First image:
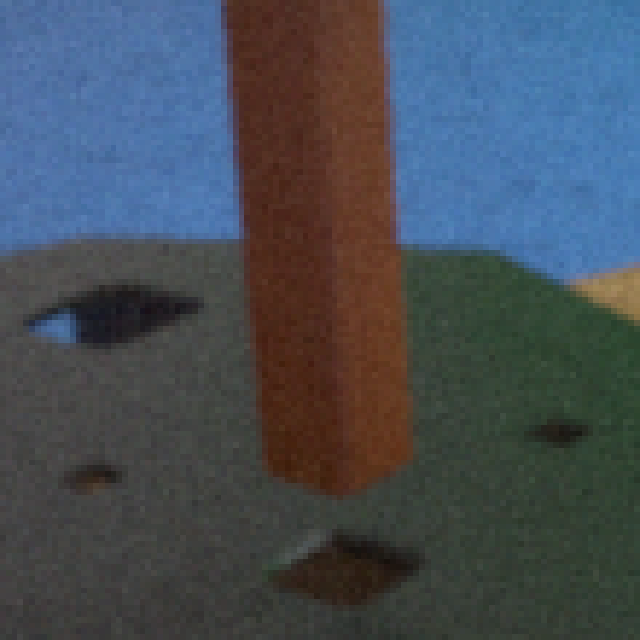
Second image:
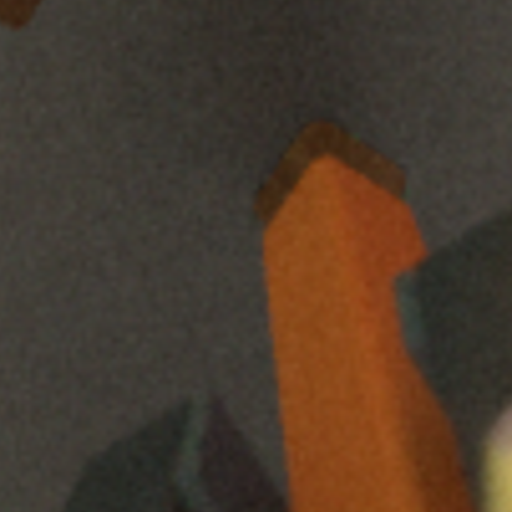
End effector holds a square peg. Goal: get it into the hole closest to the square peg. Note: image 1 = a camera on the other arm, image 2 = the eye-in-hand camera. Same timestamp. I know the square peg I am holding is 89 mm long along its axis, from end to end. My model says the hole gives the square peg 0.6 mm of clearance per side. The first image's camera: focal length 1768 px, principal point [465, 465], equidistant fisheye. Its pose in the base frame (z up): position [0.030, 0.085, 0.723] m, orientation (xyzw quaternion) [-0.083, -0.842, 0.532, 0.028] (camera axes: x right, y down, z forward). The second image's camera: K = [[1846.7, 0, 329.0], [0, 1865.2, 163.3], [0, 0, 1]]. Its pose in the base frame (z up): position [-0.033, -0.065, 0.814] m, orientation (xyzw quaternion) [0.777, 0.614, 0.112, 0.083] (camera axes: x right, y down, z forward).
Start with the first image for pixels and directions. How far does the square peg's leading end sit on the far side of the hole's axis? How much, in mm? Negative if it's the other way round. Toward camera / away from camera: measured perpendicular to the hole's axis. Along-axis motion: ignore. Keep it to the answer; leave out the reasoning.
+0.2
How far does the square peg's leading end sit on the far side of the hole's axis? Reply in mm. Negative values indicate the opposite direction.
+0.2
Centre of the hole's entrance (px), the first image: [344, 567]
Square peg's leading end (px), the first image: [338, 463]
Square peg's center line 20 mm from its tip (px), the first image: [321, 261]
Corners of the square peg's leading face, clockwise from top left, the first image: [255, 472], [332, 430], [420, 455], [344, 500]
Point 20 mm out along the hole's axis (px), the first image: [329, 376]
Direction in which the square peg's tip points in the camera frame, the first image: [0.04, 0.90, 0.43]
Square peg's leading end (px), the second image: [337, 229]
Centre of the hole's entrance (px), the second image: [331, 196]
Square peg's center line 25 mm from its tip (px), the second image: [360, 326]
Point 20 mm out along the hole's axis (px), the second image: [347, 262]
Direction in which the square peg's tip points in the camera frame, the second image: [-0.07, -0.27, 0.96]
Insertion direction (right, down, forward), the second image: [-0.07, -0.27, 0.96]
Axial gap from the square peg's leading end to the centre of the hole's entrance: 11.0 mm
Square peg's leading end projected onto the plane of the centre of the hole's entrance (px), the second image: [328, 195]
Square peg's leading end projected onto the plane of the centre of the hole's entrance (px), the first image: [346, 566]
